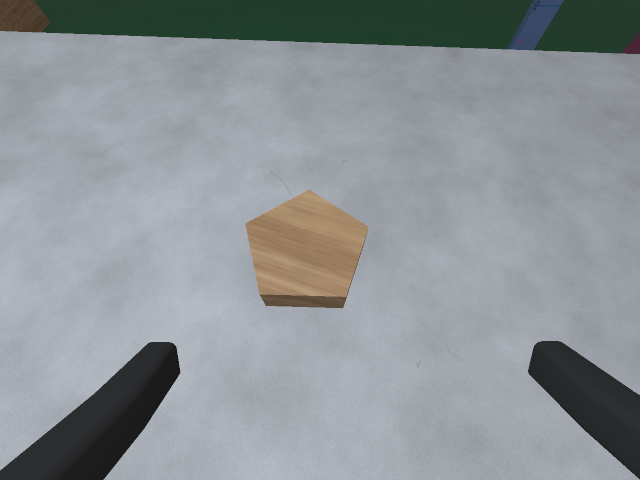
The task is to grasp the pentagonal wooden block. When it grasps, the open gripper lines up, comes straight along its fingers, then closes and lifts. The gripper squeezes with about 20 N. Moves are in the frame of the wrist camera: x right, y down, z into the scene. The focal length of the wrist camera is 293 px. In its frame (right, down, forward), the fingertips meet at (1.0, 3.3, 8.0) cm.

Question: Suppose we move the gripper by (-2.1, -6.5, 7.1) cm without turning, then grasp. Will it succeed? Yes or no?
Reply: No

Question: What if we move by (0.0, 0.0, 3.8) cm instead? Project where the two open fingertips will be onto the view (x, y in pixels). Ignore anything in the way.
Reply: (223, 321) and (463, 320)

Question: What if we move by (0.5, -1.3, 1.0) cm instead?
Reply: (211, 302) and (523, 301)

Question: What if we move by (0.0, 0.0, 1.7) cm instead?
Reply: (203, 338) and (493, 337)

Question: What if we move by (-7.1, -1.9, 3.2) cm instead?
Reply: (32, 276) and (285, 275)

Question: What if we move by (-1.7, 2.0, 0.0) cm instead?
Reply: (114, 432) and (467, 431)

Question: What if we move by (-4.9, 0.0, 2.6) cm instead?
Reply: (75, 330) and (343, 330)

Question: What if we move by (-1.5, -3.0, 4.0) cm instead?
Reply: (189, 246) and (423, 245)
